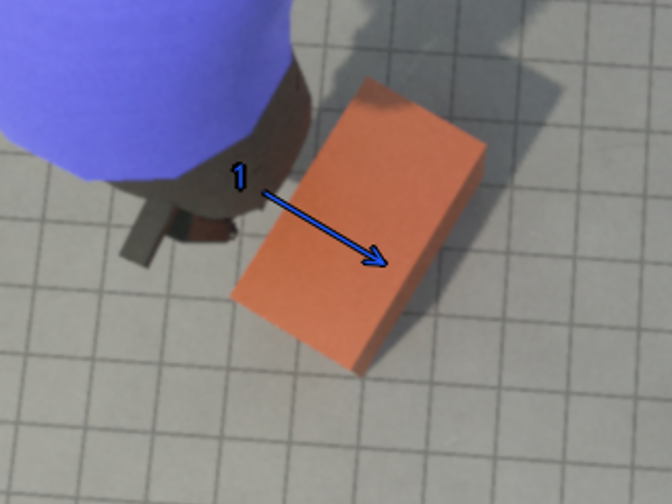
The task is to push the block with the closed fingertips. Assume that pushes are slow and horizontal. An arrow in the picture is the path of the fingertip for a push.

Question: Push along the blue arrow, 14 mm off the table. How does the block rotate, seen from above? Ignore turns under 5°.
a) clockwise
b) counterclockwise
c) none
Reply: b

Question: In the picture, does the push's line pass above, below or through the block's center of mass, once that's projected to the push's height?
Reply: Below it

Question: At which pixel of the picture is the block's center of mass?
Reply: (364, 232)

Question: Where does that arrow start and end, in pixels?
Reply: From (265, 193) to (383, 263)
